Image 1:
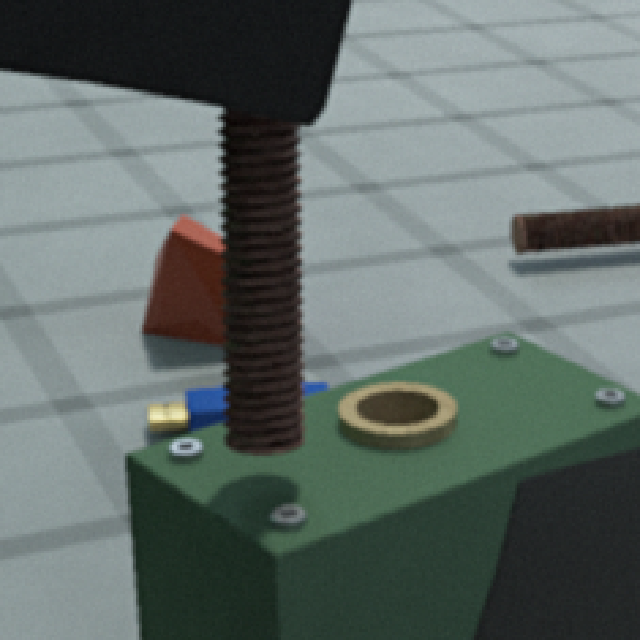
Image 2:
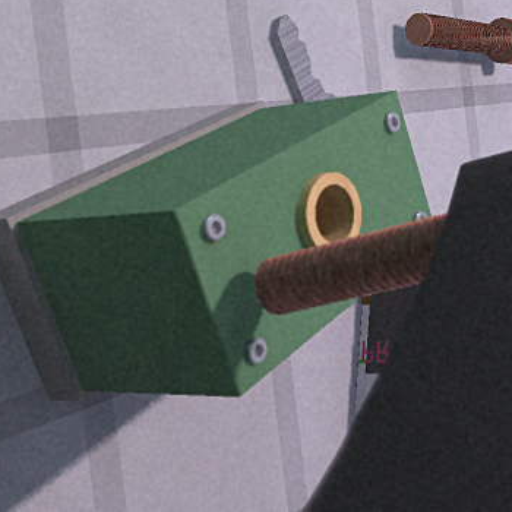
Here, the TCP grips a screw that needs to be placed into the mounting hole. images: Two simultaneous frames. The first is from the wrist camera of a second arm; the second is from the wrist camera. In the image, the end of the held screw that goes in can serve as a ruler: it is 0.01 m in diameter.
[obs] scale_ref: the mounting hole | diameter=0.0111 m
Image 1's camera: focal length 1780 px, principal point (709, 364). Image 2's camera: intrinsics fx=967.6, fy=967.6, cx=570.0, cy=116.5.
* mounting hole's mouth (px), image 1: (398, 407)
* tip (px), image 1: (265, 444)
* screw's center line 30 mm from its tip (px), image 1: (260, 204)
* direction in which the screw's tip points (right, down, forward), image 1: [-0.05, 0.97, 0.25]
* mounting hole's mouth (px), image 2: (335, 213)
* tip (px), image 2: (273, 286)
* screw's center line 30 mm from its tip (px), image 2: (425, 250)
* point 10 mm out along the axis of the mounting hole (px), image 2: (378, 210)
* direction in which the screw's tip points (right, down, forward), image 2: [-0.90, 0.25, 0.37]
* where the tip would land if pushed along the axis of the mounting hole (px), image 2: (259, 286)
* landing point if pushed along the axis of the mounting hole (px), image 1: (266, 466)
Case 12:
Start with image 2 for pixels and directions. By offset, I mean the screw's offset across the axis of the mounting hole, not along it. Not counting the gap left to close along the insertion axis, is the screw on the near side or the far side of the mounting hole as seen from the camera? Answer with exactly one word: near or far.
near
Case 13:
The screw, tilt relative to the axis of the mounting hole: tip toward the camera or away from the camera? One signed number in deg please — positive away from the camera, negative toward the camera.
-3
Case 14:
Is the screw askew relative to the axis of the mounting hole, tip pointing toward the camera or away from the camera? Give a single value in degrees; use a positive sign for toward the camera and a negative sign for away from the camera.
3
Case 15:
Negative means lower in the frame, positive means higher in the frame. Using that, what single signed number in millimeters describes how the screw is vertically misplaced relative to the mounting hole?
-12 mm
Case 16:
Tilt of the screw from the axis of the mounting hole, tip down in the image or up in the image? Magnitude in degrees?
down, 9°
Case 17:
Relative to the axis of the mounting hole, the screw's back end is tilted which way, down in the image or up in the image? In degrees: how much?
up, 9°
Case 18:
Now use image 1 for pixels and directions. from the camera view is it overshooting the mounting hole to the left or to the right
to the left
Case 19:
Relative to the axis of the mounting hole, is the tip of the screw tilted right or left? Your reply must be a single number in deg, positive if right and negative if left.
-1
